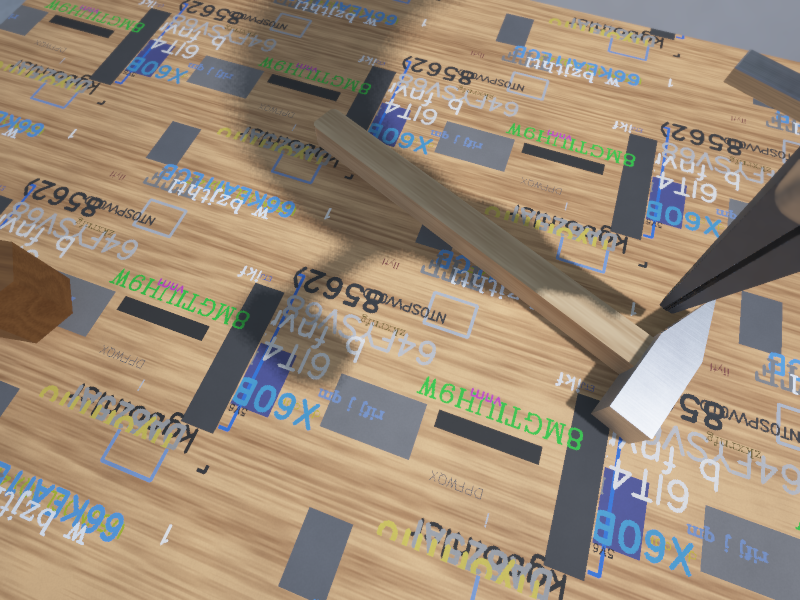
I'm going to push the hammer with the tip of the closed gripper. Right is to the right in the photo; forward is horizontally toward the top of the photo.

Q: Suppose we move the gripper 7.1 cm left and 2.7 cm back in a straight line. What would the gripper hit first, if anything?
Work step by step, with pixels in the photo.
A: Path of the gripper's tip: (667, 306) to (542, 354)
Height above the table: 1.4 cm to 1.4 cm
After 2.2 cm, a finger hits the hammer at (633, 323).
Answer: The hammer
